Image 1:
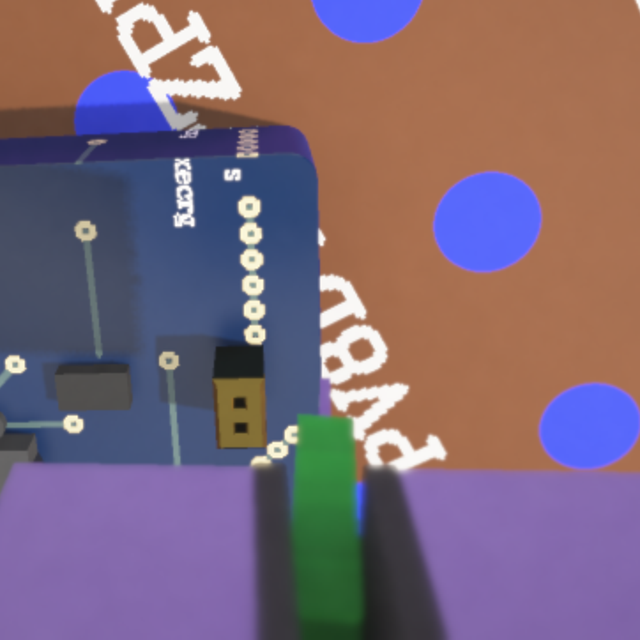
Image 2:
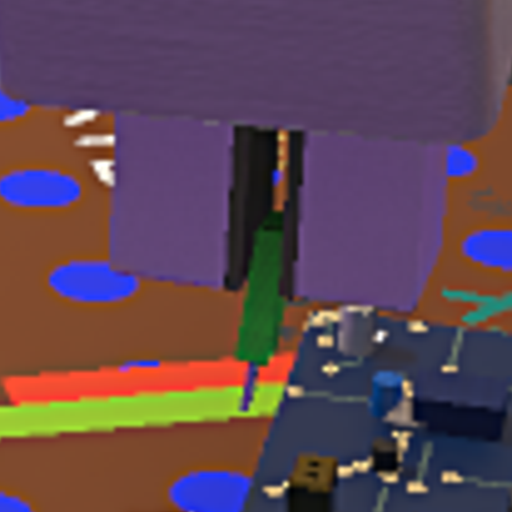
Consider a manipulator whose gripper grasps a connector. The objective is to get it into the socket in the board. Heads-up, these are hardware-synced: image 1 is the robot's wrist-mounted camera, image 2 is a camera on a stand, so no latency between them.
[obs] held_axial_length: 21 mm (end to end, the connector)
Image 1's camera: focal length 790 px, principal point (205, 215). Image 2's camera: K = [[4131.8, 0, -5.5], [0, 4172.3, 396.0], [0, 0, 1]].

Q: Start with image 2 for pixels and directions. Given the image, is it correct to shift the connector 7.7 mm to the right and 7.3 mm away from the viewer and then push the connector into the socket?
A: Not yet. Tilt the connector's tail end 5.8° to the left and 5.7° toward the viewer, pivoting on its tip. Turn it 2.6° anticlockwise, as seen from its tail end. Then make that move, and push it straight in.
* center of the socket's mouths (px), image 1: (239, 416)
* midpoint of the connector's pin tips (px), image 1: (324, 396)
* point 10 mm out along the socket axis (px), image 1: (237, 486)
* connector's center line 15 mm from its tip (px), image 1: (323, 561)
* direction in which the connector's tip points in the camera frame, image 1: [0.14, -0.40, 0.90]
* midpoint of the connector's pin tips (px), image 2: (246, 406)
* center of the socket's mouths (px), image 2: (313, 469)
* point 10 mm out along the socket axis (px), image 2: (320, 387)
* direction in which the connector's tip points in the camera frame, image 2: [-0.15, 0.91, 0.38]
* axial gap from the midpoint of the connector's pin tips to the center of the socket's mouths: 10.9 mm
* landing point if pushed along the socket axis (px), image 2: (239, 496)
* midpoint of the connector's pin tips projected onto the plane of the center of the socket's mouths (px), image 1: (314, 330)
